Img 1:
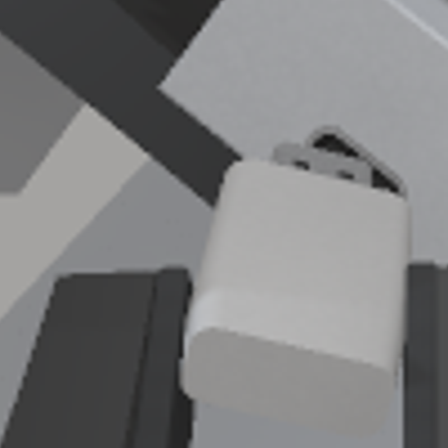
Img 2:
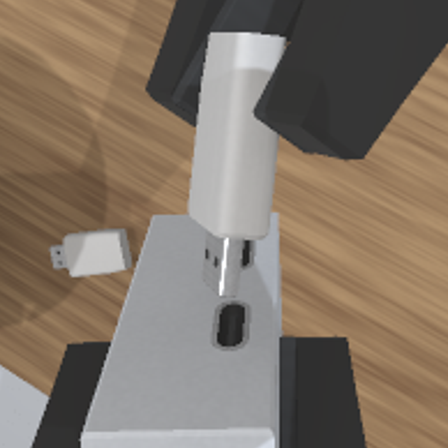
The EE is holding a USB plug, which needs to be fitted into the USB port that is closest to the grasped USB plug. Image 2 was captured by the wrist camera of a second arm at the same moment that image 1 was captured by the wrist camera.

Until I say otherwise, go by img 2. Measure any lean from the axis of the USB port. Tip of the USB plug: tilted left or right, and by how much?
Left by 9°
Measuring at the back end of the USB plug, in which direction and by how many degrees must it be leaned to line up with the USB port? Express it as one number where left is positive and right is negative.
+9°
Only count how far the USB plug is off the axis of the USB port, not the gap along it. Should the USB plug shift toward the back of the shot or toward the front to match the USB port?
Toward the back
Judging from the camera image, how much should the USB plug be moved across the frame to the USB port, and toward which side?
1.2 mm toward the right
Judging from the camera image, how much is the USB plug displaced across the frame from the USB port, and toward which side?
1.2 mm toward the left
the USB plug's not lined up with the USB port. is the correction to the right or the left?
to the right
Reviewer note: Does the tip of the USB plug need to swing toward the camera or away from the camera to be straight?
The tip needs to swing 17° away from the camera.
